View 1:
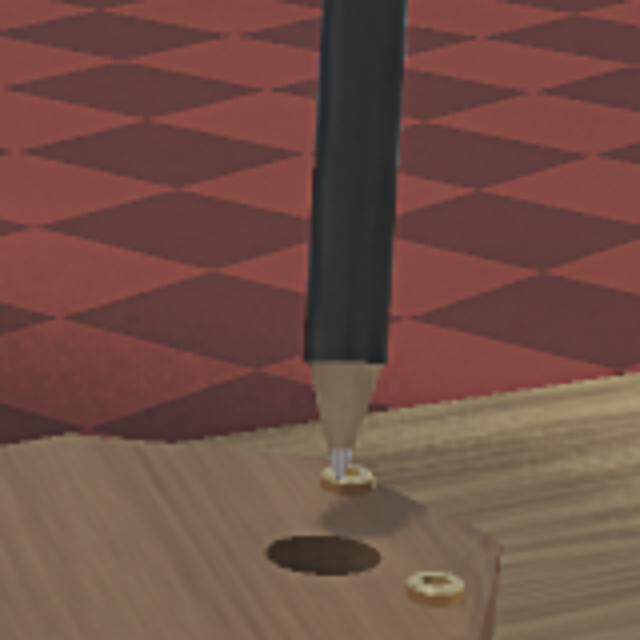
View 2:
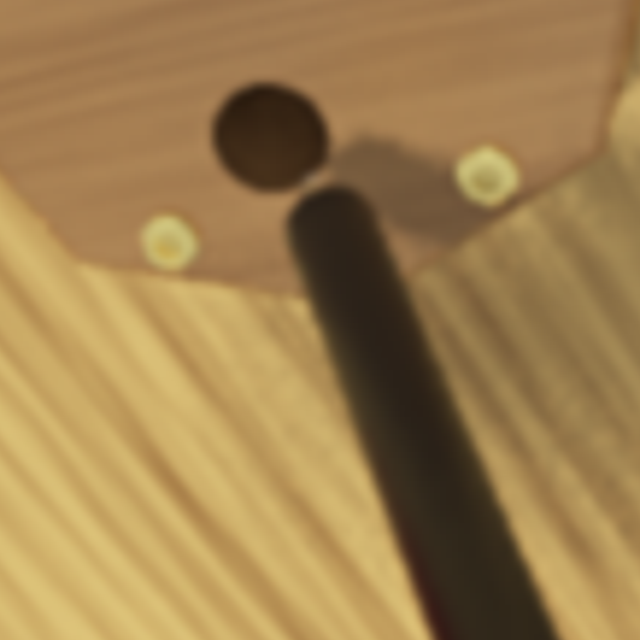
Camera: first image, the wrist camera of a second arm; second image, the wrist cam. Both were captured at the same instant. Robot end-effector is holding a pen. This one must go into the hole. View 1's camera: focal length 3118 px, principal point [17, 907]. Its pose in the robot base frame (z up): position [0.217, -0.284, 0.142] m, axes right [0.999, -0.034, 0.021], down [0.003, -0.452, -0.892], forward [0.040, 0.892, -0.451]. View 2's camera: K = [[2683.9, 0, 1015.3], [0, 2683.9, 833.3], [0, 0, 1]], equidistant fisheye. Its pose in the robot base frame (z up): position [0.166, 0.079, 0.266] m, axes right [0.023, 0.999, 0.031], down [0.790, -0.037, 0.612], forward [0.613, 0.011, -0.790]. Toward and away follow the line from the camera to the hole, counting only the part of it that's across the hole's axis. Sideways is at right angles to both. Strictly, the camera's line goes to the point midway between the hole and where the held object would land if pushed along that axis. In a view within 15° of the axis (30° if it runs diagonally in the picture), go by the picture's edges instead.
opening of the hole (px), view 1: [323, 555]
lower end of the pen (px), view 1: [338, 479]
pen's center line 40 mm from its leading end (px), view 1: [360, 77]
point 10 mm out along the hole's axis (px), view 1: [329, 460]
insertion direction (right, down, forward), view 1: [-0.02, 0.89, 0.45]
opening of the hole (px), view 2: [270, 138]
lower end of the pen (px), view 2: [311, 178]
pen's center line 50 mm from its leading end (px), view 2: [410, 429]
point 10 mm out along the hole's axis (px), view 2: [247, 181]
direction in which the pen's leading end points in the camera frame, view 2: [-0.37, -0.59, 0.72]
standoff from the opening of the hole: 6 mm
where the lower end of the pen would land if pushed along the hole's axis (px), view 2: [324, 151]
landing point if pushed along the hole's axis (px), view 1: [334, 537]
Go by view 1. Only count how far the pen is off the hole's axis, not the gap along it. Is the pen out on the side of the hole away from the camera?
Yes
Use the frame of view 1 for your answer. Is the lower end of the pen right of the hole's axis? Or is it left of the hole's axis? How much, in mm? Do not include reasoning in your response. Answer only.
right, 1 mm
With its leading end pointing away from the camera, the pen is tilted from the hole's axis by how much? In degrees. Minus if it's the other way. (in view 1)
-20
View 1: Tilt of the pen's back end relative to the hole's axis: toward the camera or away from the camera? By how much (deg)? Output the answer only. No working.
away, 20°
